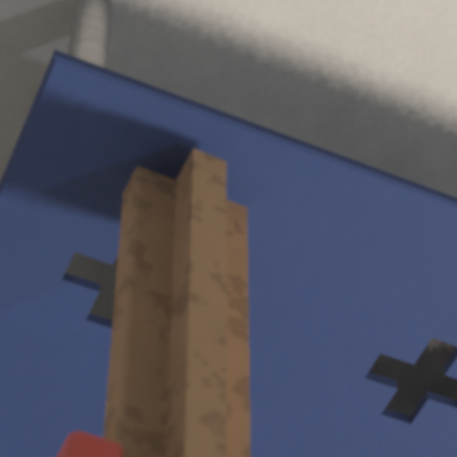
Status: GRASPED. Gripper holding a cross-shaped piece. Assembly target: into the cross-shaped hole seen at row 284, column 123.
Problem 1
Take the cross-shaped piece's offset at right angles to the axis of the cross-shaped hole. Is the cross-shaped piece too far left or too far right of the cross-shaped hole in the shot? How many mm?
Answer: Right, 7 mm
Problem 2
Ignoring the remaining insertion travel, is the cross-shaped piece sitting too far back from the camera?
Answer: No.
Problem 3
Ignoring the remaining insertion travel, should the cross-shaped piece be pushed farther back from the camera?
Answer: Yes.
